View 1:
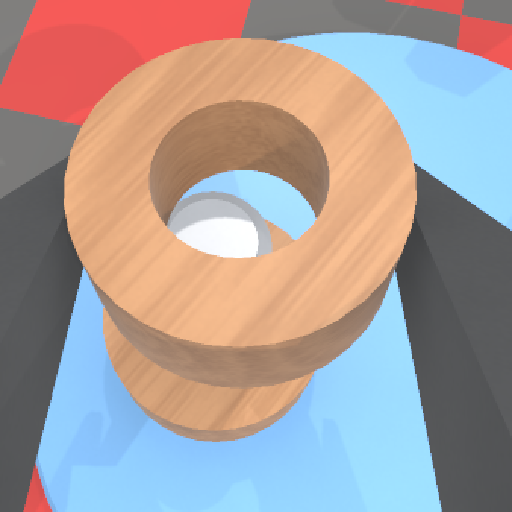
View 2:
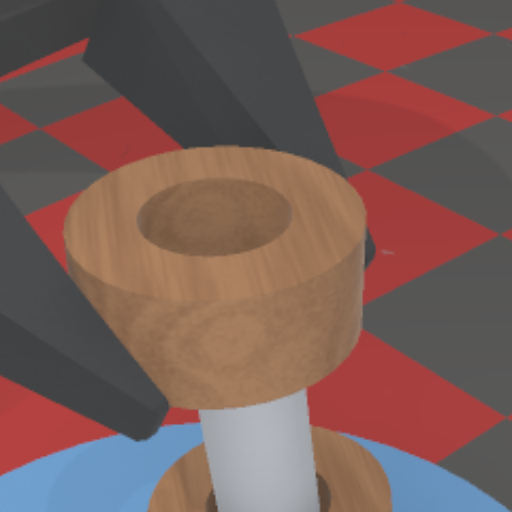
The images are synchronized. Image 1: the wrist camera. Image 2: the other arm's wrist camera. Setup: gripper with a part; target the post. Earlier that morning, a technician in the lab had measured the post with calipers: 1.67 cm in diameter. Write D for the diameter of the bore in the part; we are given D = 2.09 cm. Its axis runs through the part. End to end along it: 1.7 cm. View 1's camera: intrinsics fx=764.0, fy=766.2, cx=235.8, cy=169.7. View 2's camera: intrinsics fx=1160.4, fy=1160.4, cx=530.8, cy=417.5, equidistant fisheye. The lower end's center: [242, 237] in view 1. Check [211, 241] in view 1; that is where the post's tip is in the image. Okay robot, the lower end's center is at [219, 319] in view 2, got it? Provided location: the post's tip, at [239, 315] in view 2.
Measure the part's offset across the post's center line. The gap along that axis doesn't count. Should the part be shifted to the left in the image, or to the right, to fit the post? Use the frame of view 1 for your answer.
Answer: It should be shifted to the left.
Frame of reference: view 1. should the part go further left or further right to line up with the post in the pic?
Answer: further left
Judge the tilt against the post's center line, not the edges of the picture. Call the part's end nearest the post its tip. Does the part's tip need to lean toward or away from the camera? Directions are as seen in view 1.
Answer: It needs to lean away from the camera.
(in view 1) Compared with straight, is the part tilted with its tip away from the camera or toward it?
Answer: It's tilted with its tip toward the camera.
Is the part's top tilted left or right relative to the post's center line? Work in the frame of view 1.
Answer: Left
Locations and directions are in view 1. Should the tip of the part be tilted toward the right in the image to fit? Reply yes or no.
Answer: no
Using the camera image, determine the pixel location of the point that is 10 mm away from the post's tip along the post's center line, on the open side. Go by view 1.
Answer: [210, 213]
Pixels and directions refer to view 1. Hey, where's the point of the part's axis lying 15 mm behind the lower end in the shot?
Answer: [239, 182]
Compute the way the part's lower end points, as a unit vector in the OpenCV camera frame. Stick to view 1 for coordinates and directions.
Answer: [0.03, 0.50, 0.86]
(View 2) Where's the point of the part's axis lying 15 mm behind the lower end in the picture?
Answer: [215, 226]
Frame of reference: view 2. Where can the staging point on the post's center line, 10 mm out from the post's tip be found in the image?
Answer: [231, 256]
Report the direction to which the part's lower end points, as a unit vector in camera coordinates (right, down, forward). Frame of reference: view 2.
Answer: [-0.12, 0.77, 0.63]
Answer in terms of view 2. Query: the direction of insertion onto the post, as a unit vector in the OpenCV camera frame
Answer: [-0.03, 0.77, 0.63]
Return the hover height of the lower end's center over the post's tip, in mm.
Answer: 1.8 mm
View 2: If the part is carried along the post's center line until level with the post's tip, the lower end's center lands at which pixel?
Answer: [220, 329]
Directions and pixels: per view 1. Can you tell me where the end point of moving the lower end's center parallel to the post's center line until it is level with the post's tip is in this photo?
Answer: [241, 241]
